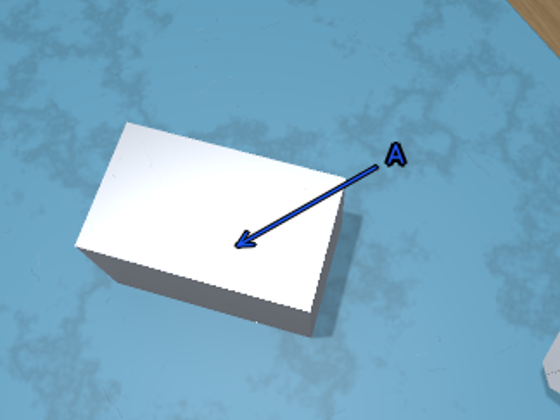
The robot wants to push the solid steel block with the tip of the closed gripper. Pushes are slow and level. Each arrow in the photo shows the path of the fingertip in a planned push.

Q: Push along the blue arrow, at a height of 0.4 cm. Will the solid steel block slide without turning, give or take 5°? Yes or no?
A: No
